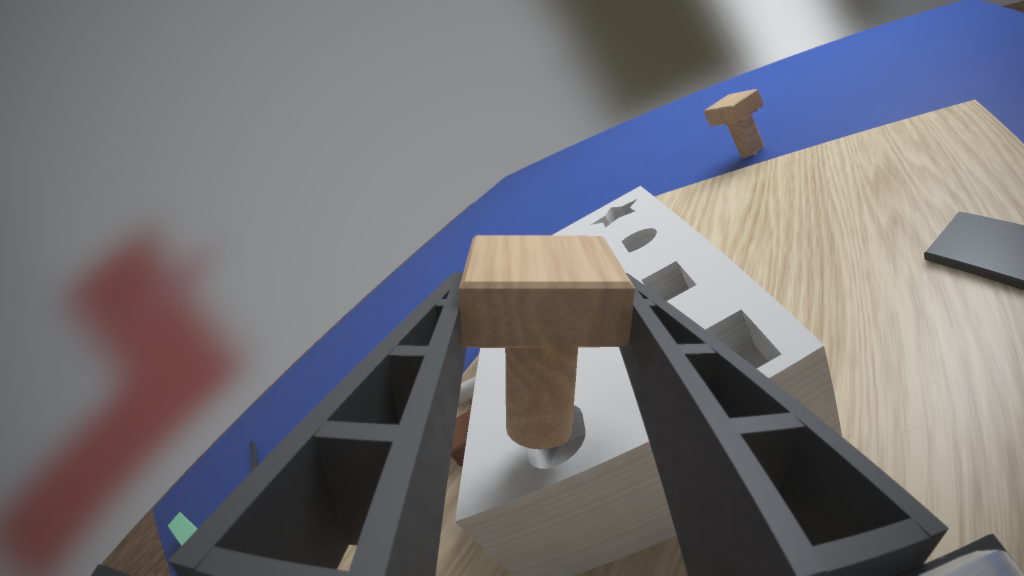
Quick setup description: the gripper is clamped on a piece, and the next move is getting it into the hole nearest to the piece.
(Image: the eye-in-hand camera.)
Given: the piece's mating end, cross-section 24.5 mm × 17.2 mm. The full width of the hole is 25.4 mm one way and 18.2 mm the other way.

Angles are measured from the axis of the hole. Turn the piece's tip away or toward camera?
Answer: toward
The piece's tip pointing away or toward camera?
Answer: away
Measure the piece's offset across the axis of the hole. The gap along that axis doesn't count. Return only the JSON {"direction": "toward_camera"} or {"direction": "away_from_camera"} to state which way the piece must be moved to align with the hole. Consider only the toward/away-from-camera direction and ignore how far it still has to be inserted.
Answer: {"direction": "away_from_camera"}
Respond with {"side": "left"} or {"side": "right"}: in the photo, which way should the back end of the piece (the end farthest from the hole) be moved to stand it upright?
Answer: {"side": "left"}
